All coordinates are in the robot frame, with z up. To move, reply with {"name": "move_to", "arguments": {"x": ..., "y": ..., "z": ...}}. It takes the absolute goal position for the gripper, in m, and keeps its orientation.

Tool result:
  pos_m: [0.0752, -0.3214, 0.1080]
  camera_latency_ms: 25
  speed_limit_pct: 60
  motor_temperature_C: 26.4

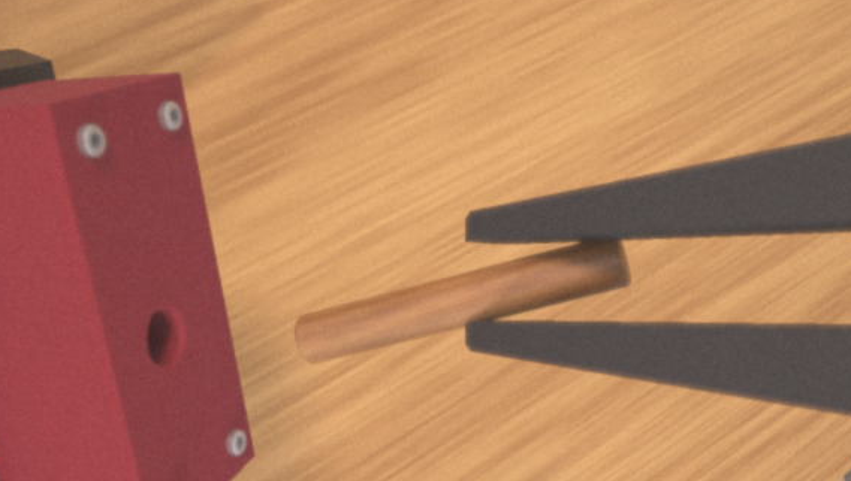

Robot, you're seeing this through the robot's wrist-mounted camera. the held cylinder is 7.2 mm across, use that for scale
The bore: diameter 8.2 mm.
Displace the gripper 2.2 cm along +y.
{"name": "move_to", "arguments": {"x": 0.0752, "y": -0.2994, "z": 0.1080}}
